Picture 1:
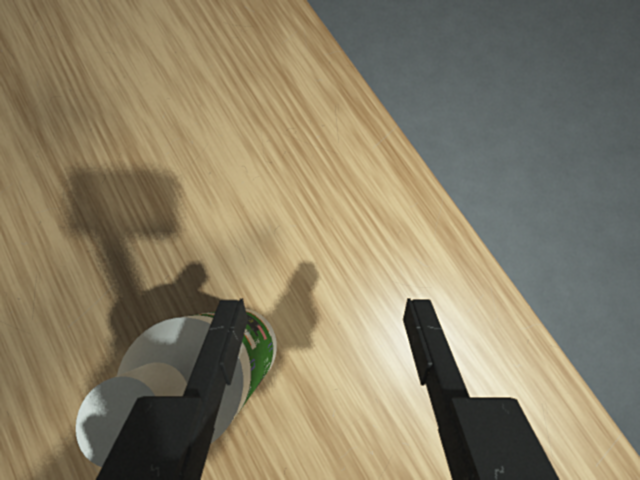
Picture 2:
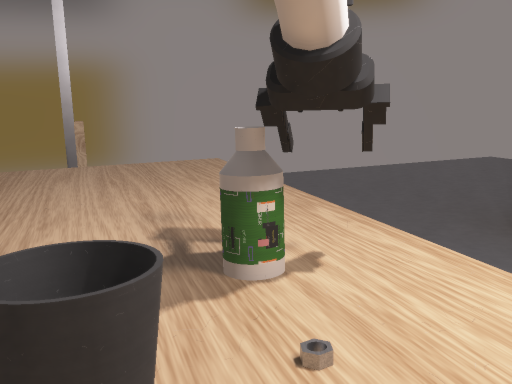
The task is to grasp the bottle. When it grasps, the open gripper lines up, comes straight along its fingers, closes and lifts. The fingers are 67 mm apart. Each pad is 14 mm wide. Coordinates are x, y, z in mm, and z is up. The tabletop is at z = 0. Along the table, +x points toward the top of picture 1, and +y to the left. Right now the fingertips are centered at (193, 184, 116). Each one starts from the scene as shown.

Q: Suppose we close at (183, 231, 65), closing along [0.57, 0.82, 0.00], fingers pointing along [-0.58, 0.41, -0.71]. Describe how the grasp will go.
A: It slips out as the fingers close.

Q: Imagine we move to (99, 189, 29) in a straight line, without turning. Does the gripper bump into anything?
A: Yes.
